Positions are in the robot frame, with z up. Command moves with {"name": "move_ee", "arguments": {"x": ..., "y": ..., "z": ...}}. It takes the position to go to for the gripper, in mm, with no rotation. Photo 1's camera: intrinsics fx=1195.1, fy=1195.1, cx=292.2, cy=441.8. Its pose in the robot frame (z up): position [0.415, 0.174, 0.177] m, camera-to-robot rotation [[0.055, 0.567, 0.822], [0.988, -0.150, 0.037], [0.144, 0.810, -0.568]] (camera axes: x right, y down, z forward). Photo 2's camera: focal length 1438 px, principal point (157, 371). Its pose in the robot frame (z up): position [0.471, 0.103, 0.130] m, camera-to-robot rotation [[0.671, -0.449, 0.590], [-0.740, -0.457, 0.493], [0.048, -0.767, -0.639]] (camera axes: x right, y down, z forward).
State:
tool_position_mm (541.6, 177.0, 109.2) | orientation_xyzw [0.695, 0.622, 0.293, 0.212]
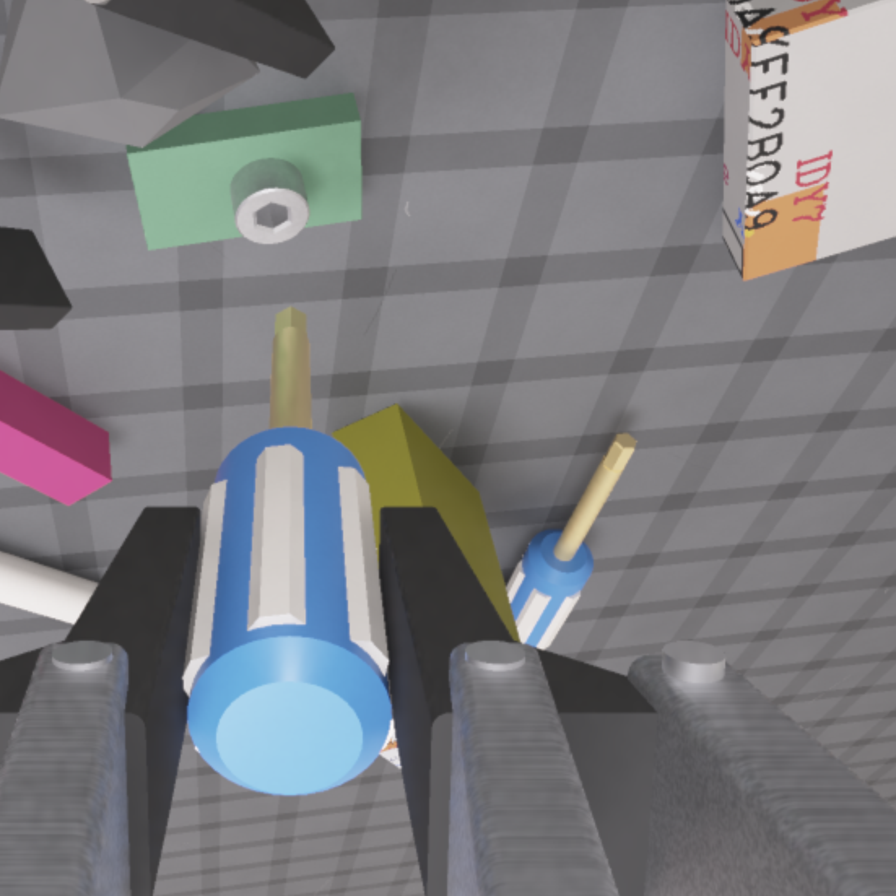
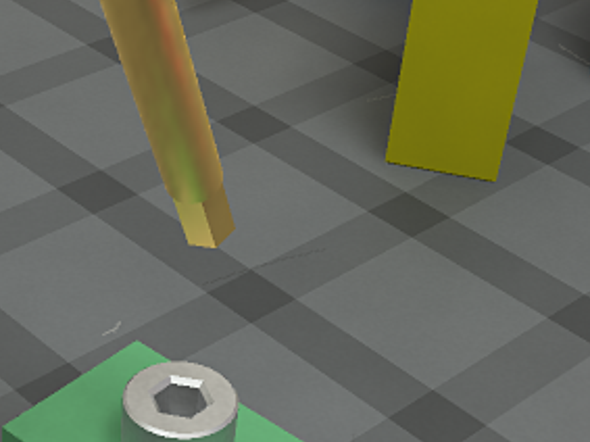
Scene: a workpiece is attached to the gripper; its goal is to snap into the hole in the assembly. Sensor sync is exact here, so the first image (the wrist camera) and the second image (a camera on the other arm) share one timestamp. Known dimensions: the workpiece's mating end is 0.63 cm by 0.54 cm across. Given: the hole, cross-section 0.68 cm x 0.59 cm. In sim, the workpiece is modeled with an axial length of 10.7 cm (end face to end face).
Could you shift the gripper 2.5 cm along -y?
{"name": "move_ee", "arguments": {"x": 541.6, "y": 152.0, "z": 109.2}}

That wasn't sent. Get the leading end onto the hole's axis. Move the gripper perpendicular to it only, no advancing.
{"name": "move_ee", "arguments": {"x": 539.1, "y": 177.1, "z": 109.2}}
